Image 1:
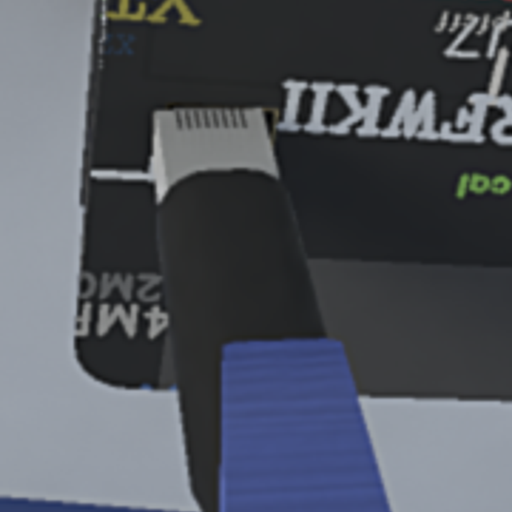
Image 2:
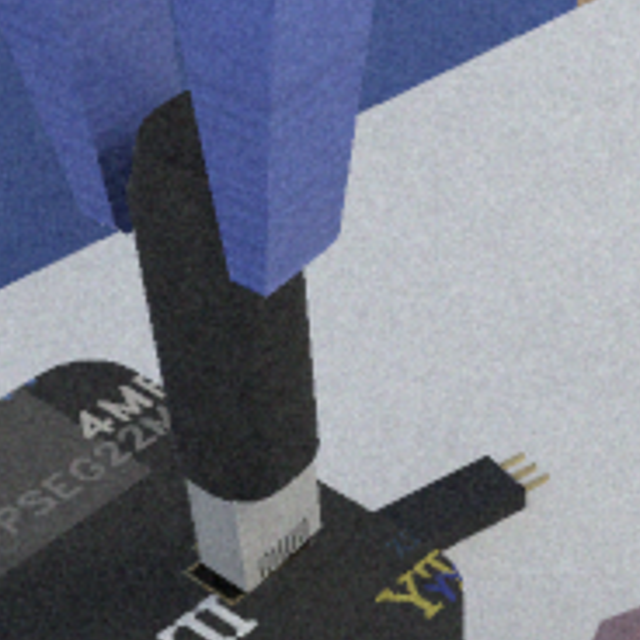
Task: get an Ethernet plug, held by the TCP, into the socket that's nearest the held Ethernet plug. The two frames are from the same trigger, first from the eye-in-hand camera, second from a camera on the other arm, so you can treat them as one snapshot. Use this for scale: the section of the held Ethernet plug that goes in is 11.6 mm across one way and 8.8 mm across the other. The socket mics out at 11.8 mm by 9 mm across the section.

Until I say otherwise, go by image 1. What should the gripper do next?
Tilt the Ethernet plug's tail end 5 degrees left and 6 degrees away from the camera, pivoting on its tip. Roll it 2 degrees clockwise, as seen from its tail end. Move the Ethernet plug 1.4 mm right and 0.6 mm away from the camera. Then guide it straight in.
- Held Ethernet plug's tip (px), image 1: (206, 133)
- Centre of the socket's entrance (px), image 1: (219, 132)
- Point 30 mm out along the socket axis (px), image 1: (228, 337)
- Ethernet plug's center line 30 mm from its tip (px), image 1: (242, 314)
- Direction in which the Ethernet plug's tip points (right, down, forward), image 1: [-0.19, -0.41, 0.89]
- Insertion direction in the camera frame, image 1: [-0.10, -0.51, 0.86]
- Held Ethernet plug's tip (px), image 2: (262, 545)
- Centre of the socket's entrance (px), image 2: (250, 557)
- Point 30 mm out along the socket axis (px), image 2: (213, 329)
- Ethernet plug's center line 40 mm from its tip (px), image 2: (222, 262)
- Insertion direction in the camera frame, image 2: [-0.01, 0.67, 0.74]
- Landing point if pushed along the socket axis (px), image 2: (263, 551)
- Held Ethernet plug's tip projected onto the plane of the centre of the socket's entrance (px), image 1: (206, 128)
